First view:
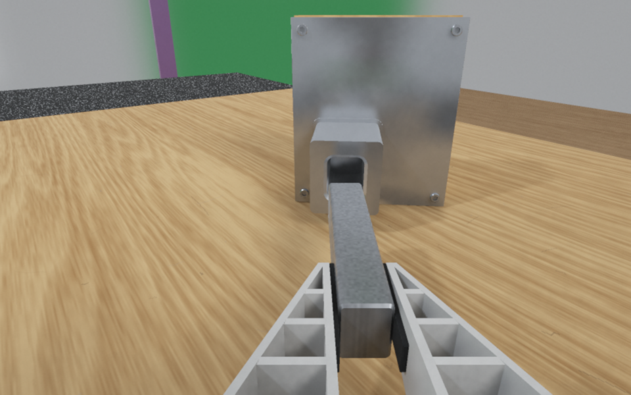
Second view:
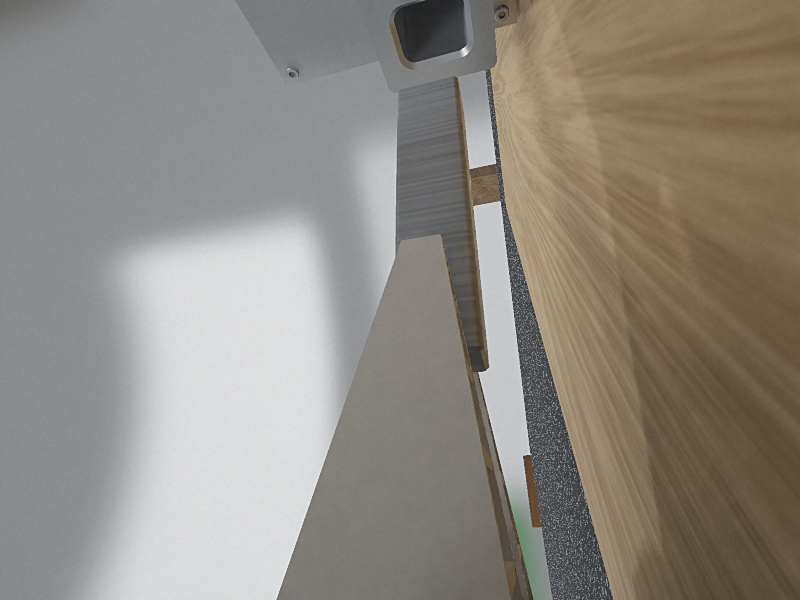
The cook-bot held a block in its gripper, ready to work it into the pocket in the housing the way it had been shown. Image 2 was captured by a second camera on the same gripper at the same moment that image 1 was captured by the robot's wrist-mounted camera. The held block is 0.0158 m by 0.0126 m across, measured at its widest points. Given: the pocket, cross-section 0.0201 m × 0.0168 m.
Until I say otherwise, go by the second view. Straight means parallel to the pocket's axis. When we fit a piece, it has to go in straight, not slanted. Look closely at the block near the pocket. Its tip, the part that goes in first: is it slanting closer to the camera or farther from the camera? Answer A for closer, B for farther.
B
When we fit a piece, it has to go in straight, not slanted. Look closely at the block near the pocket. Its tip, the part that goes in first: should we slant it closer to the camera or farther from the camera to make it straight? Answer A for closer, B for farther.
A
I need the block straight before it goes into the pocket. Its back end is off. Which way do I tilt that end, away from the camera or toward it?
Away from the camera.
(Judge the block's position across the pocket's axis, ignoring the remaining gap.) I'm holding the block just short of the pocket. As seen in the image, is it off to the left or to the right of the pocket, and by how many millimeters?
To the left, 2 mm
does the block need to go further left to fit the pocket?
no
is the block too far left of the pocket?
yes
